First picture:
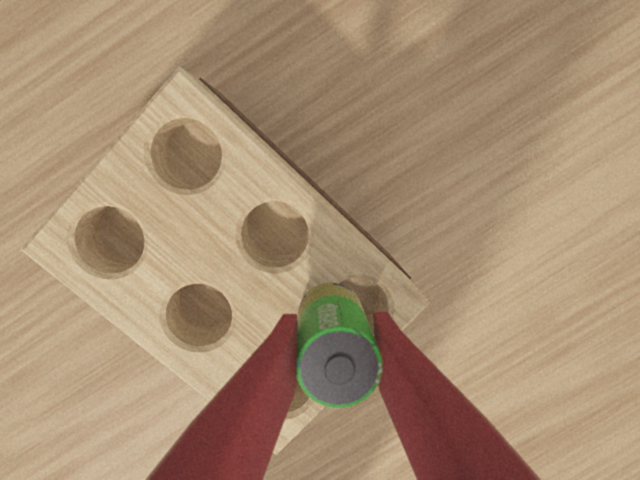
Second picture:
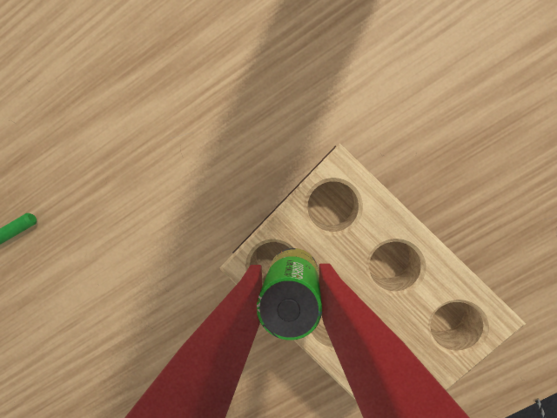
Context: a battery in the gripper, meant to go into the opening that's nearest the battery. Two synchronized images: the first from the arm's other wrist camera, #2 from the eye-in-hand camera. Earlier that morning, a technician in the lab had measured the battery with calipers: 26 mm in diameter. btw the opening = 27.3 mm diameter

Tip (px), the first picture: (330, 313)
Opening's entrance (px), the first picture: (357, 310)
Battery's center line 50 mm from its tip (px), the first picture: (339, 368)
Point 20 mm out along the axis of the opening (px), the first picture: (364, 328)
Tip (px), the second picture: (293, 271)
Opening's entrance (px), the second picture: (273, 267)
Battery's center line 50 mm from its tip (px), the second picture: (288, 309)
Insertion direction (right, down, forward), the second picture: [0.10, -0.11, 0.99]
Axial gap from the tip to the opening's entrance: 5 mm
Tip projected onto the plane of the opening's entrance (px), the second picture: (294, 269)
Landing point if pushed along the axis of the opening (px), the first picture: (329, 309)
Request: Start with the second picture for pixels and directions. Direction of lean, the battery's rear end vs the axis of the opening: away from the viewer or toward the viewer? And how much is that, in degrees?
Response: Away, 1 degree
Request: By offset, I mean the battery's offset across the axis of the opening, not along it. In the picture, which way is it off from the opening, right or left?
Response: right
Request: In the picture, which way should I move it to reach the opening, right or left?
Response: left
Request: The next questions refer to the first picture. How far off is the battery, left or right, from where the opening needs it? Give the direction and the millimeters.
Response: 11 mm left
